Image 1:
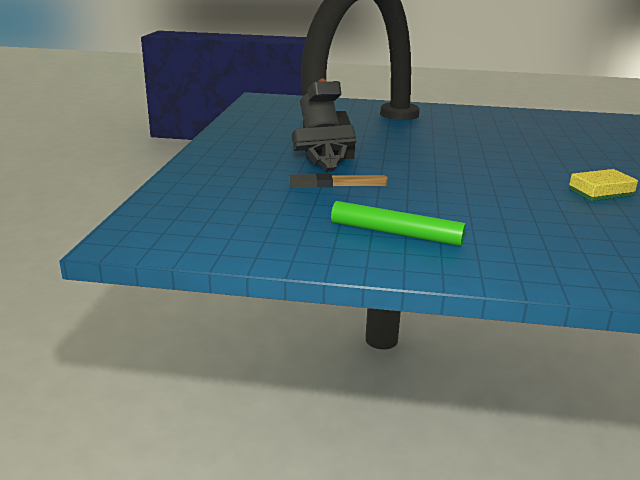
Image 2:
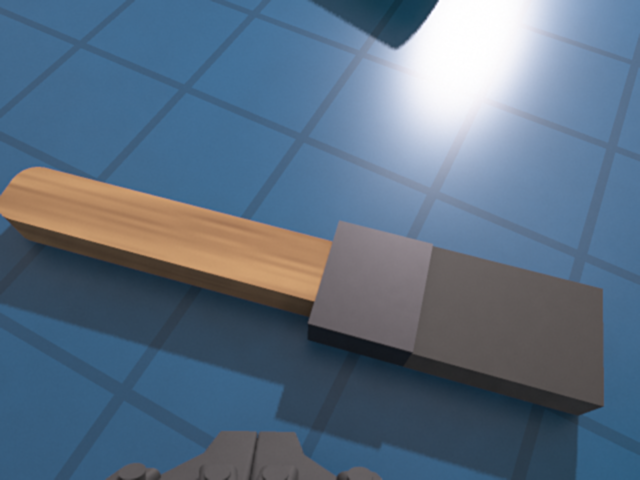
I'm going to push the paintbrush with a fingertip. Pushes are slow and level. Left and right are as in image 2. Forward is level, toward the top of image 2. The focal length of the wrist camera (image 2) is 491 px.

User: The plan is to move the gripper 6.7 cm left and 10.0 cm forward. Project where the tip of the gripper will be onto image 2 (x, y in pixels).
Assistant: (62, 123)

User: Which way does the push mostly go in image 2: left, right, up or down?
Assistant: up

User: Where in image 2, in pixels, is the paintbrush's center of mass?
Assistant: (317, 278)

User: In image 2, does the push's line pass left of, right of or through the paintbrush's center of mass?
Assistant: Left of it

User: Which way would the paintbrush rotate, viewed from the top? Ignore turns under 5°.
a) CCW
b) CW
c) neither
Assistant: b

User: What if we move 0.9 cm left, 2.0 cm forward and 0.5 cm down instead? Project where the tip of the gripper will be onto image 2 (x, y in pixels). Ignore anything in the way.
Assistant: (229, 387)

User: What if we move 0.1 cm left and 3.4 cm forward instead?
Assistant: (260, 323)

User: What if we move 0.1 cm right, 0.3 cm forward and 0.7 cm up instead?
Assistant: (263, 454)
